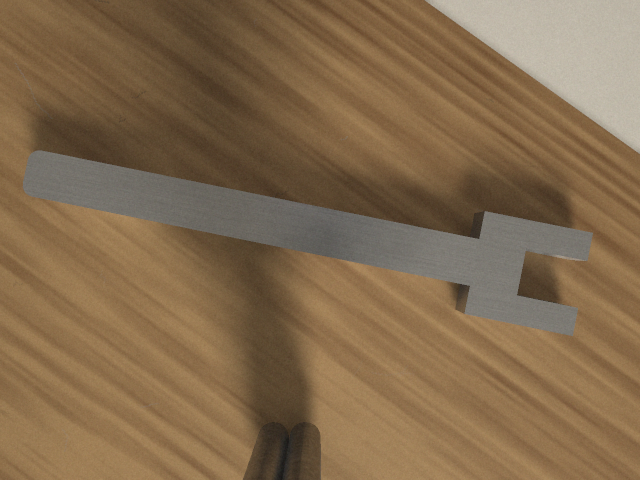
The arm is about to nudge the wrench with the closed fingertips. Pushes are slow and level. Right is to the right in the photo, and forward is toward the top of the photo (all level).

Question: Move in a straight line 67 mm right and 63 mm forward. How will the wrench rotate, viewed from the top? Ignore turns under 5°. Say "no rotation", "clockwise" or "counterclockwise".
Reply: counterclockwise
